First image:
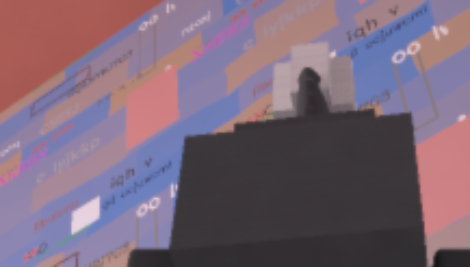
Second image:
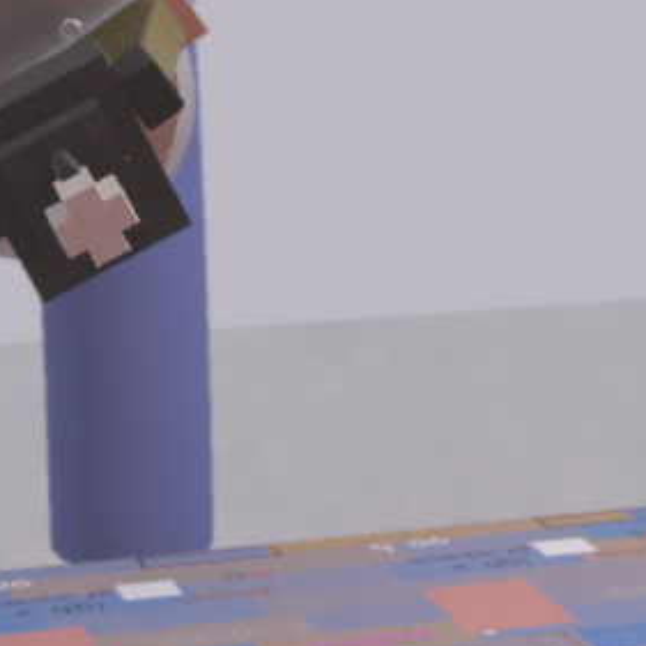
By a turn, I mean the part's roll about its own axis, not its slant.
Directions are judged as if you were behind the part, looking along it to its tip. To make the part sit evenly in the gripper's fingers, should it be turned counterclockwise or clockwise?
clockwise
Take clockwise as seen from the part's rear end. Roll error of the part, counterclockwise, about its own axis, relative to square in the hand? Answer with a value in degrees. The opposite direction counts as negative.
+8
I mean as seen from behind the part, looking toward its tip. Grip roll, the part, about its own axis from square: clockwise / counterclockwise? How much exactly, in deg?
8° counterclockwise
